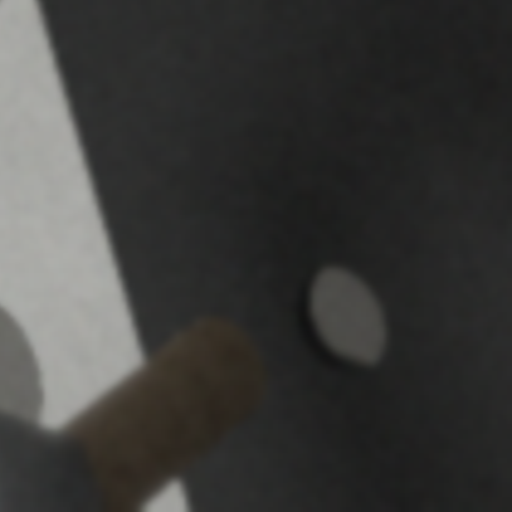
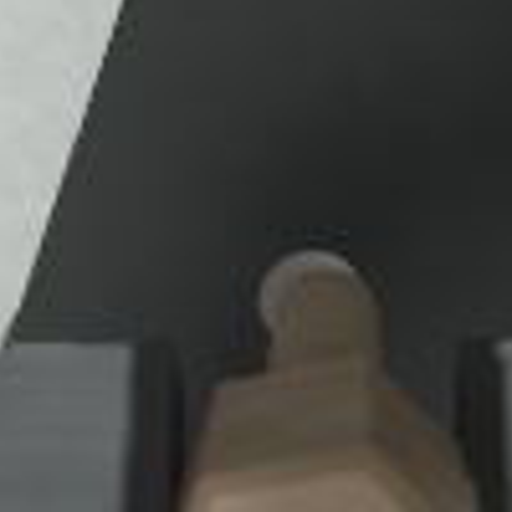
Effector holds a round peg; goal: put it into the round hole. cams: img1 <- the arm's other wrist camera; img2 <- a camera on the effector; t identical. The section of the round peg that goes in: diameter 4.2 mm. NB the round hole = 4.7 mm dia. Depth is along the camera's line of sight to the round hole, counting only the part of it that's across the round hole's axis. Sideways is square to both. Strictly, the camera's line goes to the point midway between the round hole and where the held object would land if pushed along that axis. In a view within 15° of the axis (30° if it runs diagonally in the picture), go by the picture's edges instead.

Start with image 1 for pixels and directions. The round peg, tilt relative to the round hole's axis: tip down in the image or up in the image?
up

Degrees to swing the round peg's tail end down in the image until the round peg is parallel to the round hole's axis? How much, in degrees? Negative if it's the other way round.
-7
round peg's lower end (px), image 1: (224, 366)
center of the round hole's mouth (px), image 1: (339, 320)
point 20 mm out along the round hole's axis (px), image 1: (107, 440)
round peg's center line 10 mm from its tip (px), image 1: (103, 466)
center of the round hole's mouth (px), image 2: (312, 301)
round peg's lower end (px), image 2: (326, 315)
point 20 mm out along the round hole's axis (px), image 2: (342, 356)
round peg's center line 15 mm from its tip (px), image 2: (323, 408)
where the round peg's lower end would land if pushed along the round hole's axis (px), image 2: (312, 291)
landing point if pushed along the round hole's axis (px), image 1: (333, 310)

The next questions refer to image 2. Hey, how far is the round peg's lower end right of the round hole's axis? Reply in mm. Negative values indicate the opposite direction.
0.0
